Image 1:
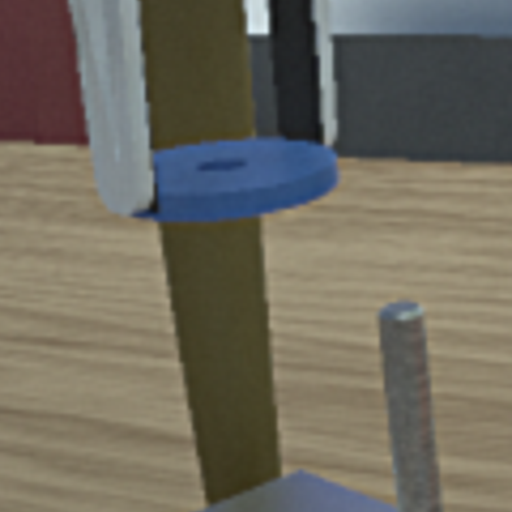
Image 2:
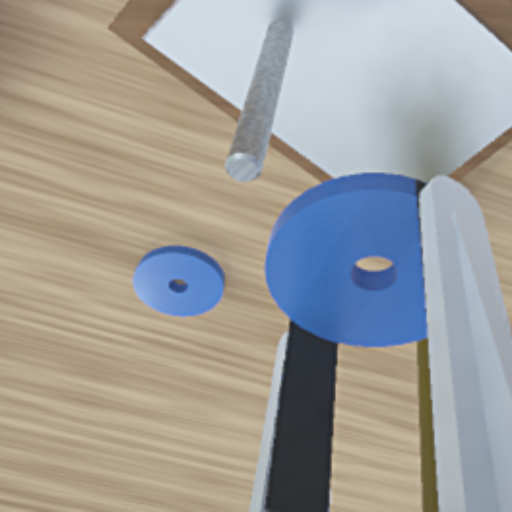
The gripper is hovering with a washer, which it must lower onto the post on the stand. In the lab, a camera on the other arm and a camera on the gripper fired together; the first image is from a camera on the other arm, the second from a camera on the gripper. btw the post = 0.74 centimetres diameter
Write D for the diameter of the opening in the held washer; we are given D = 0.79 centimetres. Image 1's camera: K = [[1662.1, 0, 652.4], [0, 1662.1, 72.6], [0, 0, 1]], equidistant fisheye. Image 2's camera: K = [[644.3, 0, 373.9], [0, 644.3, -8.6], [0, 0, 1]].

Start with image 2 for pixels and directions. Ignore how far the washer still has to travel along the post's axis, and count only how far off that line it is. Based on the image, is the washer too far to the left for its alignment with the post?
No
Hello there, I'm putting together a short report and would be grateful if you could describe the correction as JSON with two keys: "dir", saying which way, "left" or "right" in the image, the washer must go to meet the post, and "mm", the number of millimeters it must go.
{"dir": "left", "mm": 25.8}
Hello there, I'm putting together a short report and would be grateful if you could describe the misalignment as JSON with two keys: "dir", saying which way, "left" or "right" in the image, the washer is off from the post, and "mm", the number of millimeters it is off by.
{"dir": "right", "mm": 25.8}
